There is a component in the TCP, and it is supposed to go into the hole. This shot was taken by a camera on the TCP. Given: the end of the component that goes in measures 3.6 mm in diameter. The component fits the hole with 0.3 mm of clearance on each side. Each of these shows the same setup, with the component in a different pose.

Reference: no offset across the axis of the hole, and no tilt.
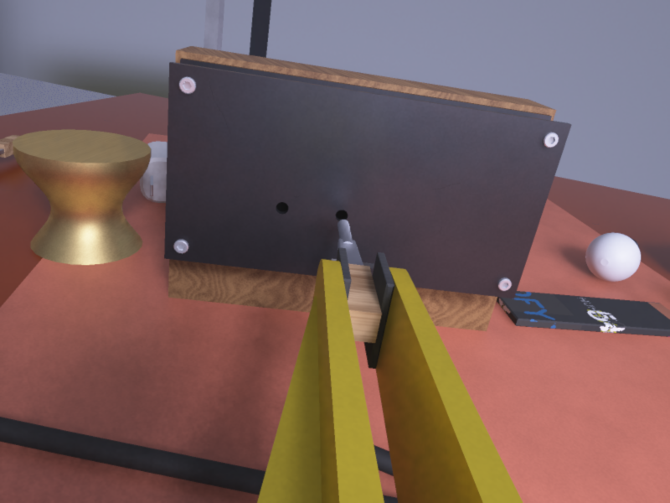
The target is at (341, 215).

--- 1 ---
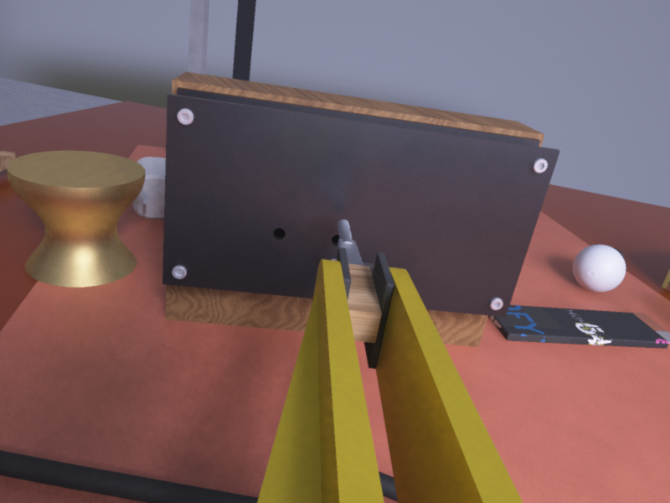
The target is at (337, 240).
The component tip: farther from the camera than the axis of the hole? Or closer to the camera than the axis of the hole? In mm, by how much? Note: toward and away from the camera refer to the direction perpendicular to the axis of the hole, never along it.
Closer, 8.3 mm
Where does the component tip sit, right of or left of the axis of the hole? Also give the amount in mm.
Right, 2.9 mm
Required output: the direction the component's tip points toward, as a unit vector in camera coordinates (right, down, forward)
[-0.05, -0.41, 0.91]
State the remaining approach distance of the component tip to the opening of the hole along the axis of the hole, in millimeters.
8.0 mm

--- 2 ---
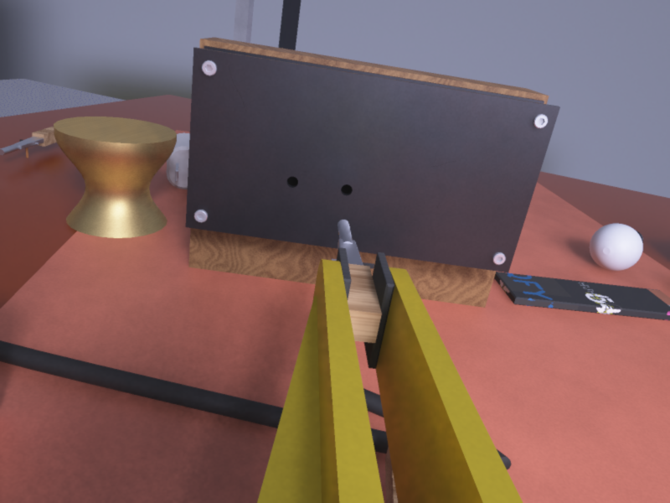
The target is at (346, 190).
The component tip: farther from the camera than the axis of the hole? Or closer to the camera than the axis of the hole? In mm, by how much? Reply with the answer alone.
Farther, 3.2 mm
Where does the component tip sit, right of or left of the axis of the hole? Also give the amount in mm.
Left, 1.9 mm
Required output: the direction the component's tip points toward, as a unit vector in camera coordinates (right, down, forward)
[-0.05, -0.41, 0.91]
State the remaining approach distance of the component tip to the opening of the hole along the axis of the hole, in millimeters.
26.8 mm

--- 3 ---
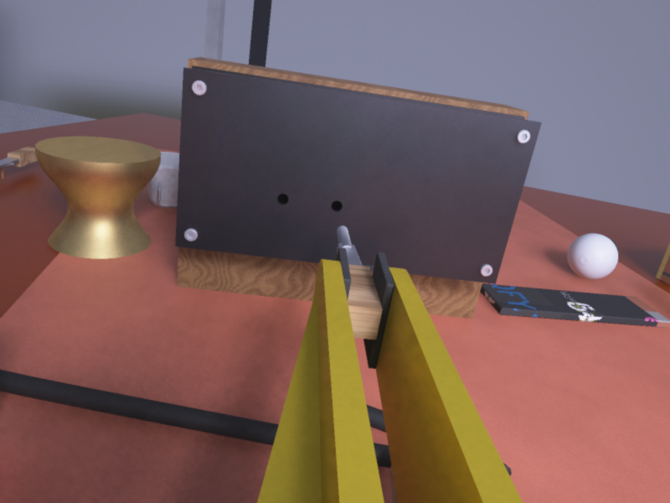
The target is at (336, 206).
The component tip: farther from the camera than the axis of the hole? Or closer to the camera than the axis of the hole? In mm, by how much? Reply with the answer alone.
Farther, 0.2 mm
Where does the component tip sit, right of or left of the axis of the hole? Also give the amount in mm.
0.0 mm
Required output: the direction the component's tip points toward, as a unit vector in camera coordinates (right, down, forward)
[-0.06, -0.36, 0.93]
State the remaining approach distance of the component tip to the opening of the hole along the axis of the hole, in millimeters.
26.6 mm

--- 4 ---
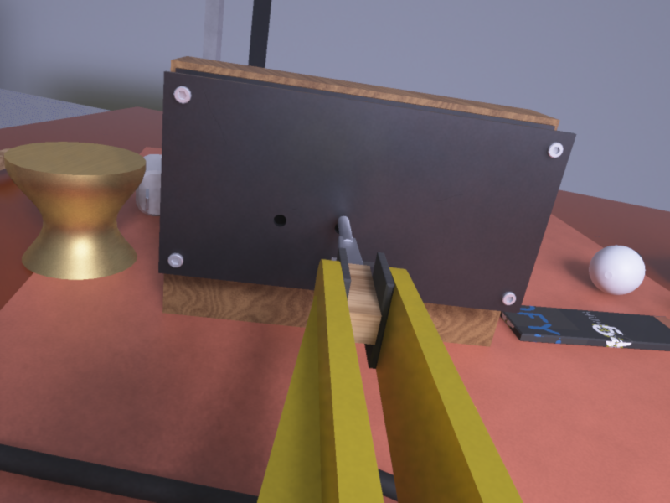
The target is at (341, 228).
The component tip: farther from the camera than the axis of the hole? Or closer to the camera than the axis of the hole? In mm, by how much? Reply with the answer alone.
Closer, 2.9 mm
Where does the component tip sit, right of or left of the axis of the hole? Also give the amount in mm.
Right, 1.1 mm
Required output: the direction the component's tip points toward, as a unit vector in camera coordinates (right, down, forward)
[-0.05, -0.44, 0.90]
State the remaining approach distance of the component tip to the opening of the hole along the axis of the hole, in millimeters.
2.0 mm

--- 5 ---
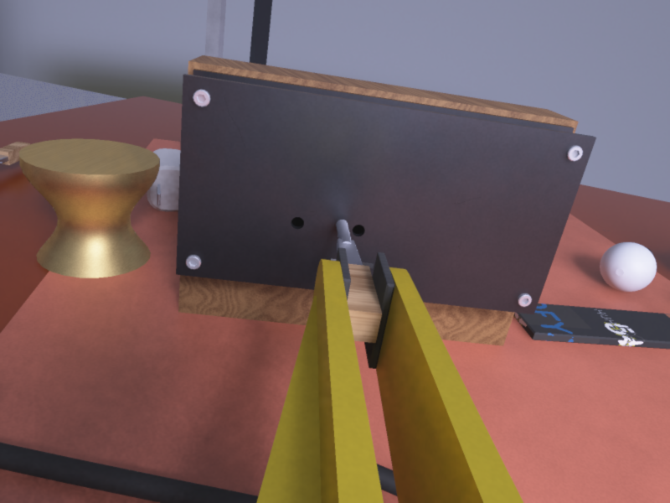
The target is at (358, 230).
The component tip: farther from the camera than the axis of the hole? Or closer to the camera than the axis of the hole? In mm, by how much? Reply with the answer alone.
Closer, 3.8 mm
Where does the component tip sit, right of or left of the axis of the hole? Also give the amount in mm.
Left, 4.8 mm
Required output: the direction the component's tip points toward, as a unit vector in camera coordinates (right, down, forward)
[-0.06, -0.41, 0.91]
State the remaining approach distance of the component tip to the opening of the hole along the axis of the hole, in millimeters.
1.4 mm

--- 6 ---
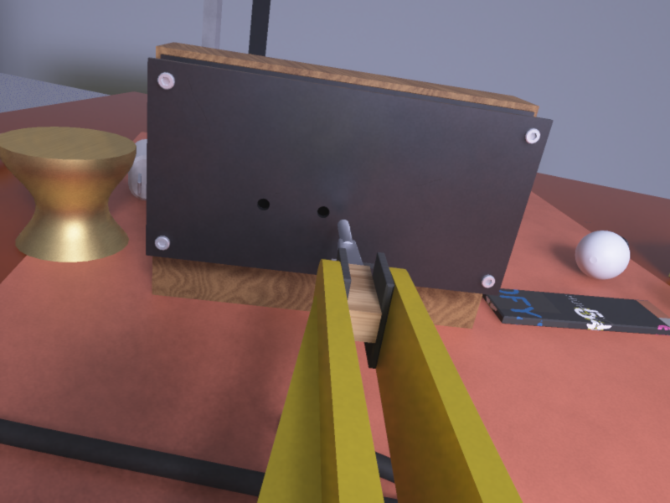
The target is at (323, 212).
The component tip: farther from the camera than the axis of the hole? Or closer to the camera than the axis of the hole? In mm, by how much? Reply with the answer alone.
Farther, 2.0 mm
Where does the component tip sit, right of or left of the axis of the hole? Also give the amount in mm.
Right, 5.8 mm
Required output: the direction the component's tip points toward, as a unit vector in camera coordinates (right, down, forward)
[-0.05, -0.41, 0.91]
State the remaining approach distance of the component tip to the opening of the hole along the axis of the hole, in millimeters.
8.3 mm

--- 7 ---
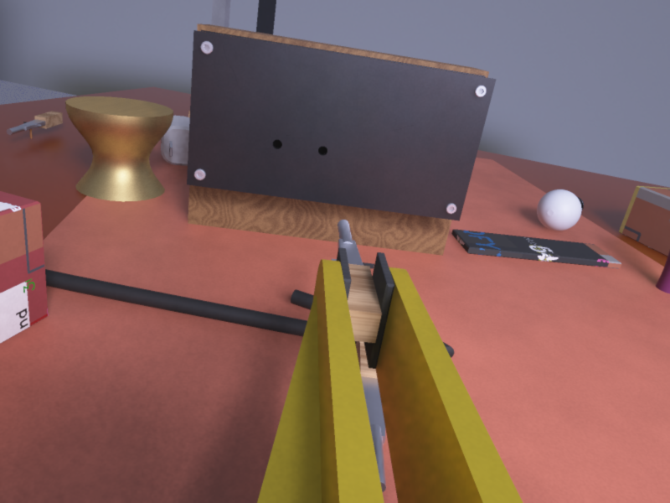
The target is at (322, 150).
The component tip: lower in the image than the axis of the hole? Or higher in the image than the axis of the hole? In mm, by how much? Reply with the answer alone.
Lower, 8.0 mm
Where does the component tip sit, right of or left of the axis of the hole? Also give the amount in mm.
Right, 4.7 mm
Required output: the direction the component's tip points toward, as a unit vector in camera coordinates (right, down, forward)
[-0.05, -0.41, 0.91]
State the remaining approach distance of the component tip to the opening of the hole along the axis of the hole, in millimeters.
Hard to tell when looking along the axis: roughly 49 to 73 mm. A look from the side would settle it.
